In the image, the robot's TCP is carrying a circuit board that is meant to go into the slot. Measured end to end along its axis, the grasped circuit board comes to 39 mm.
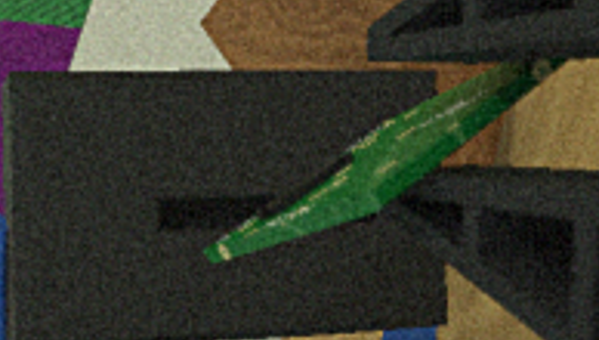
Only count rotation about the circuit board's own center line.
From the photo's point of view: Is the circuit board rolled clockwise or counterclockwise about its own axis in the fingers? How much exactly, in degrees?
Counterclockwise, 31°
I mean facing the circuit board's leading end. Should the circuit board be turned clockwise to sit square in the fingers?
No
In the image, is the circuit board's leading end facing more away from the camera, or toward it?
Away
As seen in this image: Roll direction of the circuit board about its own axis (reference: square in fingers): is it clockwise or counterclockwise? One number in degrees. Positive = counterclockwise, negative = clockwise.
31
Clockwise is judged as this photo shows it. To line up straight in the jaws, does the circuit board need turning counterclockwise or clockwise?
Clockwise
